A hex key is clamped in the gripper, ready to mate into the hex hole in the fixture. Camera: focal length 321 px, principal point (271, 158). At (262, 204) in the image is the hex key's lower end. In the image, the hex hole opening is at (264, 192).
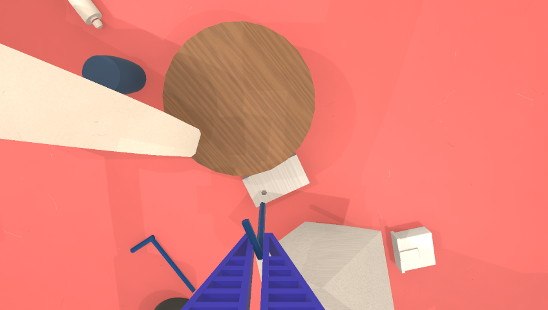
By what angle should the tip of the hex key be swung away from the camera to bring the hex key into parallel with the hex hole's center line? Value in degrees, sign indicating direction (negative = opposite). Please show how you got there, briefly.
Tip at (262, 204)
50 mm back along its center line: (259, 256)
If it were straight, that would be at (260, 246)
The difference has a component of 10.4 px further from the camera
At about 2.18 px/mm, that's 10.4 / 2.18 = 4.8 mm
Its back end leans asin(4.8 / 50) = 6° that way, so its tip points nearer to the camera
Final answer: 6
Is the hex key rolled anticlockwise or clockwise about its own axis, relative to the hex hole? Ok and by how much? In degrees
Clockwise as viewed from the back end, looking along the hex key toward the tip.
Hard to tell from this view: somewhere between 11° clockwise and 34° anticlockwise. I'd look again from closer, or from another side.
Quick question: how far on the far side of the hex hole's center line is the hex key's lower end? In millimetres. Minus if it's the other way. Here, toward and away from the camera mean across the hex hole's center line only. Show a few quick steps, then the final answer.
Tip at (262, 204), hex hole at (264, 192)
Gap along the axis ≈ 24.4 mm
Pushed straight in, it lands at (263, 191)
Its miss has a component of 1.3 px nearer to the camera
Scale that way ≈ 1.48 px/mm
Offset = 1.3 / 1.48 = 0.9 mm
Final answer: -0.9
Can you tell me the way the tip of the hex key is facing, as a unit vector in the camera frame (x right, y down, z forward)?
[0.00, -0.30, 0.95]
